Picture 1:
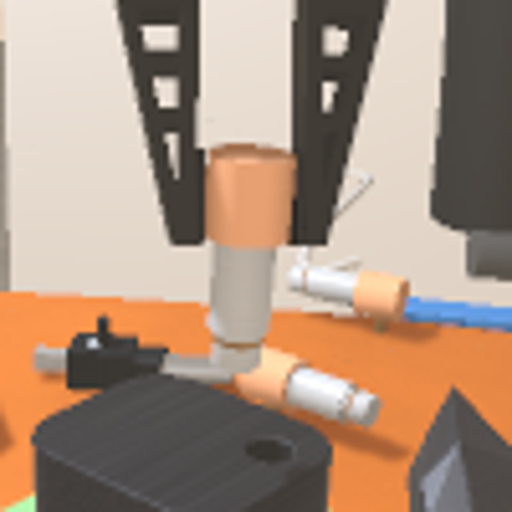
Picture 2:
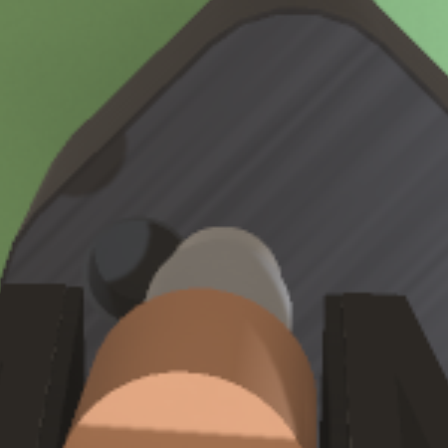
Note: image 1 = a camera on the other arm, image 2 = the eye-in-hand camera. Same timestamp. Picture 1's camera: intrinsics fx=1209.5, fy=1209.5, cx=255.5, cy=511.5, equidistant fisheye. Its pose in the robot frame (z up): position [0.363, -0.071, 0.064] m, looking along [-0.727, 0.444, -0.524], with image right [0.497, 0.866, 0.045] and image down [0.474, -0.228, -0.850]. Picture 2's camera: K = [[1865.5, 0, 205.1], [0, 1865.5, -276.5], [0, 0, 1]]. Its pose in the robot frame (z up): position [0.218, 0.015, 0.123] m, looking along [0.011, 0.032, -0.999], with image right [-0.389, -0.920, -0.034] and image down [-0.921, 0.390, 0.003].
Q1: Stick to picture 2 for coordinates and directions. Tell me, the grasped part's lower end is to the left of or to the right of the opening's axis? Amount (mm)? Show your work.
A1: Tip at (223, 282), opening at (138, 274)
Gap along the axis ≈ 22.7 mm
Pushed straight in, it lands at (229, 211)
Its miss has a component of 79.5 px to the right
Scale that way ≈ 10.29 px/mm
Offset = 79.5 / 10.29 = 7.7 mm
So: 7.7 mm right
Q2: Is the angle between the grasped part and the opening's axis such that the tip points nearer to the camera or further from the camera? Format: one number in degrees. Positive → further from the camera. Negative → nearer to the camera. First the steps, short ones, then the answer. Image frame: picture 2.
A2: If it were straight, the grasped part would be seen about 17° from end-on
It's seen about 18° from end-on
Its back end leans 18 - 17 = 1° further from the camera, so its tip points nearer to the camera
So: -1
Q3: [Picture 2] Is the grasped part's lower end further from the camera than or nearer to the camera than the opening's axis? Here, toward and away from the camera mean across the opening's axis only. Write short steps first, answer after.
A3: Picture 2: tip at (223, 282), opening at (138, 274)
Picture 1: tip at (235, 363), opening at (270, 449)
Let g be the gap along the axis, d the offset away from picture 2's camera, and s the offset to the right in picture 2
s ≈ 7.7 mm
In picture 2 it looks -1.0 mm out along the axis: 0.29 g + 0.95 d - 0.07 s = -1.0
In picture 1 it looks 16.4 mm out along the axis: 0.88 g + 0.48 d = 16.4
Solving: g = 22.7 mm, d = -7.4 mm
So: nearer
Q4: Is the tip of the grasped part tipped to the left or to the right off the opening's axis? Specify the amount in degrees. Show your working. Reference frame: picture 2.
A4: Tip at (223, 282)
30 mm back along its center line: (198, 423)
If it were straight, that would be at (213, 413)
The difference has a component of 13.7 px to the left
At about 14.53 px/mm, that's 13.7 / 14.53 = 0.9 mm
Its back end leans asin(0.9 / 30) = 2° that way, so its tip points to the right
So: 2° right
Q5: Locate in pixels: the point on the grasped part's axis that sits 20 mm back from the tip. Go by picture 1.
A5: (243, 267)
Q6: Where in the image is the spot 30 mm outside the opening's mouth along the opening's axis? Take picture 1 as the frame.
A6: (277, 317)
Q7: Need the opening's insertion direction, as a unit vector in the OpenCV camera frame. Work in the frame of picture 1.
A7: [-0.05, 0.85, 0.52]
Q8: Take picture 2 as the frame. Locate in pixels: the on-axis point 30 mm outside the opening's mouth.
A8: (113, 383)
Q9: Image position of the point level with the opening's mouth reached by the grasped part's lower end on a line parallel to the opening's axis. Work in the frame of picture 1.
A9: (231, 464)
